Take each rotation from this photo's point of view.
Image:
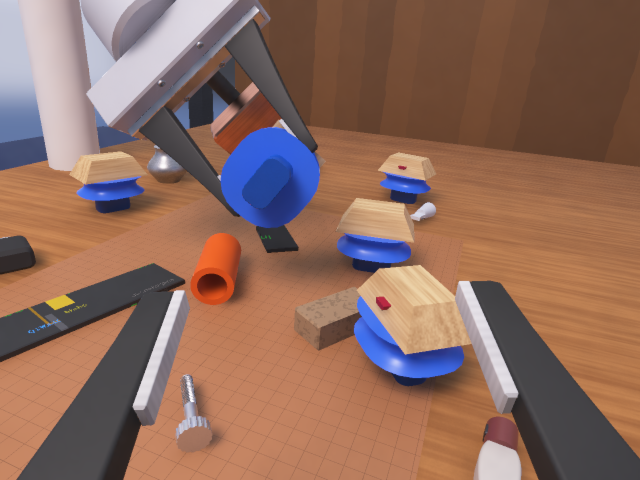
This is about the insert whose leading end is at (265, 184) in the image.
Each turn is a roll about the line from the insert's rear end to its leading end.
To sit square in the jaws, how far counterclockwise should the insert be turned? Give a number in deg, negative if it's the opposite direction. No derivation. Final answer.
-9

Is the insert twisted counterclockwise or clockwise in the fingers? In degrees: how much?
9° counterclockwise
